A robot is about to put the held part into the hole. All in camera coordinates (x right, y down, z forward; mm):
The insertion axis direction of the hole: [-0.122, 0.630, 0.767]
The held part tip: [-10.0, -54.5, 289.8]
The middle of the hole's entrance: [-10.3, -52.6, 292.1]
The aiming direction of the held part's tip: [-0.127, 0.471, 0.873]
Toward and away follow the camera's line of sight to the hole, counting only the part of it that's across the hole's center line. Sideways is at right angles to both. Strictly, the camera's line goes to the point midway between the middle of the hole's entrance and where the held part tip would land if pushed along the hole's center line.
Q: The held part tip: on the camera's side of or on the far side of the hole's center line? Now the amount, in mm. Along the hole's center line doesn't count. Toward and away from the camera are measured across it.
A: 0.0 mm

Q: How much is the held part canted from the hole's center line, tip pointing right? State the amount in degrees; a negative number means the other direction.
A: -1.0

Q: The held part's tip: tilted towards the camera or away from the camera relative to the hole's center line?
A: away
